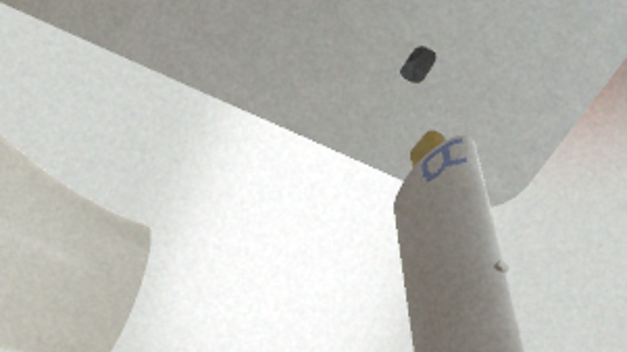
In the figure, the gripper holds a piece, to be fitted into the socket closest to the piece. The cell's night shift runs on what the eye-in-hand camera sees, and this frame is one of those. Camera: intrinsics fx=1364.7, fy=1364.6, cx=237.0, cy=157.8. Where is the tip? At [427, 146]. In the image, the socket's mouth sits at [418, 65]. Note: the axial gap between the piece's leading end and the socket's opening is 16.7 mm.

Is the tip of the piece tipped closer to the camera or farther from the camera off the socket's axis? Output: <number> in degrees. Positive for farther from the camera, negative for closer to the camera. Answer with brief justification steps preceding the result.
Tip at [427, 146]
20 mm back along its center line: [454, 286]
If it were straight, that would be at [457, 283]
The difference has a component of 2.8 px farther from the camera
At about 9.91 px/mm, that's 2.8 / 9.91 = 0.3 mm
Its back end leans asin(0.3 / 20) = 1° that way, so its tip points closer to the camera
Final answer: -1
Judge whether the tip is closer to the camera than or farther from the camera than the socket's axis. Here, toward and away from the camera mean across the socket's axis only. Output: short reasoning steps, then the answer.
Tip at [427, 146], socket at [418, 65]
Gap along the axis ≈ 16.7 mm
Pushed straight in, it lands at [408, 57]
Its miss has a component of 10.1 px closer to the camera
Scale that way ≈ 8.57 px/mm
Offset = 10.1 / 8.57 = 1.2 mm
Final answer: closer
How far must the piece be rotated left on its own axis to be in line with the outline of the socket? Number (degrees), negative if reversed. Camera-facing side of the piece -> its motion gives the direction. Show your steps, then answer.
Across its tip, its midline runs from [415, 159] to [439, 131]
Matched to the socket, that would run from [417, 160] to [438, 131]
So it's rolled about 5° right
Final answer: 5
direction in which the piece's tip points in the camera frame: [0.01, -0.56, 0.83]
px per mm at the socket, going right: 10.0
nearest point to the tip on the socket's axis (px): [438, 154]
